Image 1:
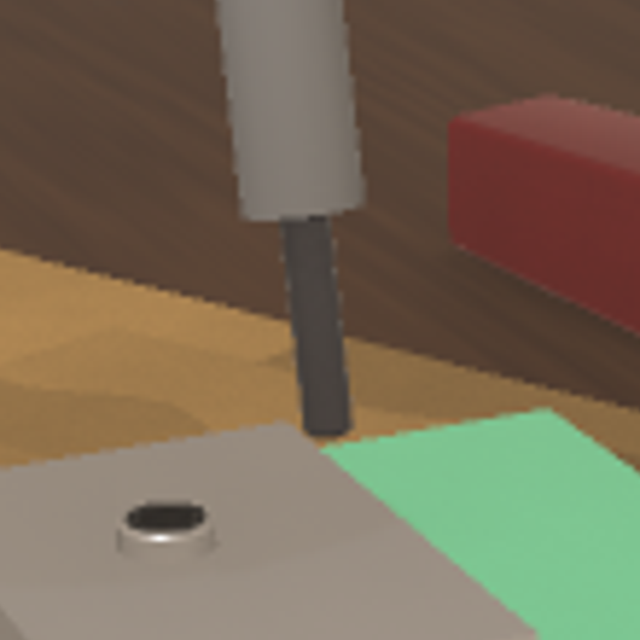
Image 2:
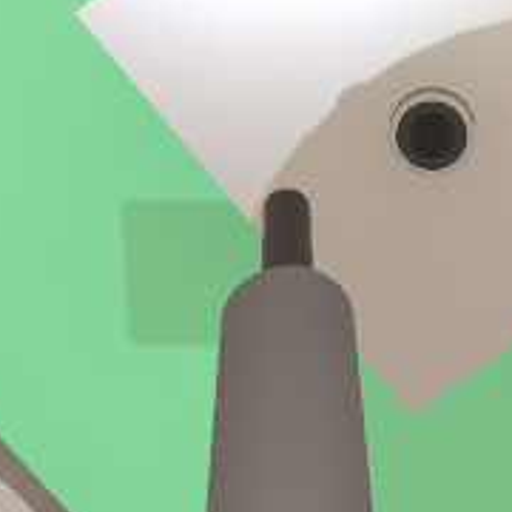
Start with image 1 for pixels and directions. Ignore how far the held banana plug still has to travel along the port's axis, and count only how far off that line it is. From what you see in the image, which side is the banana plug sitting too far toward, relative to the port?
The right
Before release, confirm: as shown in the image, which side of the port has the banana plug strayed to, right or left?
Right
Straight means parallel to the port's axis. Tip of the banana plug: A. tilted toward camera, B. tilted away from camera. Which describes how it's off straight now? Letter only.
A
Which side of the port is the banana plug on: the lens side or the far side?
the far side
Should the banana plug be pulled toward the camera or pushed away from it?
pulled
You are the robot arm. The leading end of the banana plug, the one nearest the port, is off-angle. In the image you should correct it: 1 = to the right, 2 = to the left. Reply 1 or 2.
2
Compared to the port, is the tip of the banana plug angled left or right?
Right.
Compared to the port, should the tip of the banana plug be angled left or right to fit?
Left.
